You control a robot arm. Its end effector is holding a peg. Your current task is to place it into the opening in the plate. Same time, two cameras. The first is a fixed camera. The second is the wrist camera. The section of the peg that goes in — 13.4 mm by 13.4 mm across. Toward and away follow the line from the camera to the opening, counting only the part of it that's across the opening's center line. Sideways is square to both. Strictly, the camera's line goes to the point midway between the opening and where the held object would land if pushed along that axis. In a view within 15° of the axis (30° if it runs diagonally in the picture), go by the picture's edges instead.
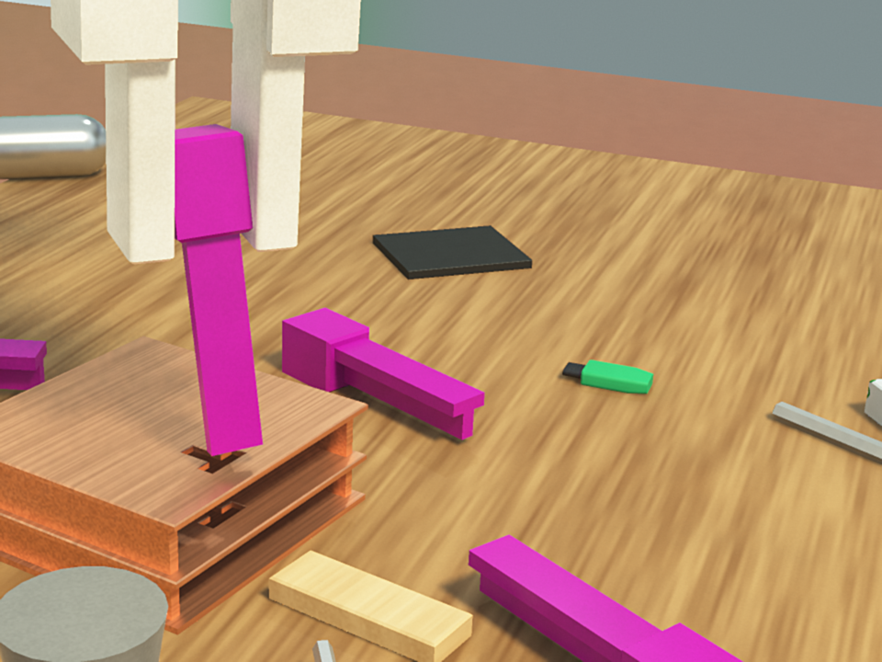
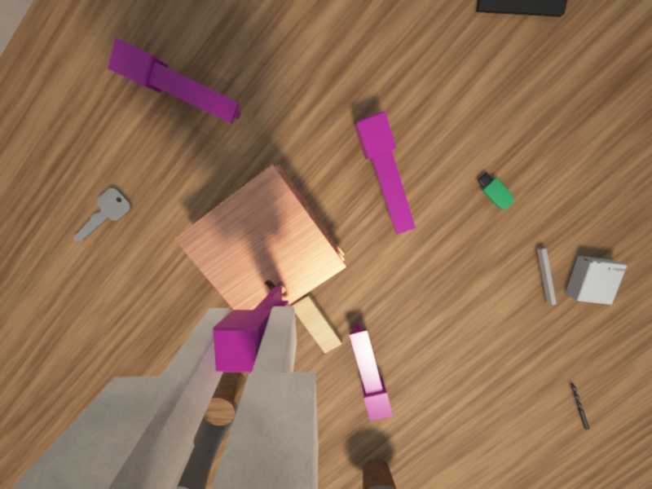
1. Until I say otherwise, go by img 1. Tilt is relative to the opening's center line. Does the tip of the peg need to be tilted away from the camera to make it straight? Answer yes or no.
yes
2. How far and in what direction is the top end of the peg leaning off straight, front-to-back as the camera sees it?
8° away from the camera
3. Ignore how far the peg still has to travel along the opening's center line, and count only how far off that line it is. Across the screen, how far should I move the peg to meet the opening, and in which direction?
5.5 mm to the left
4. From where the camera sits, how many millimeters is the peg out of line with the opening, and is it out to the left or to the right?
5.5 mm, to the right
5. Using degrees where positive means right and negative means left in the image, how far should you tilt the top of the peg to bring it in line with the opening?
6°
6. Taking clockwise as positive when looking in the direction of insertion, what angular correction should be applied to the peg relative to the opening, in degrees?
-34°
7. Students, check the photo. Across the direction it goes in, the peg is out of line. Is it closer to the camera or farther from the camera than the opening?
Closer
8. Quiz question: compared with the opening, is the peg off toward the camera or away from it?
Toward it
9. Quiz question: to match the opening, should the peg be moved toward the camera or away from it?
Away from it
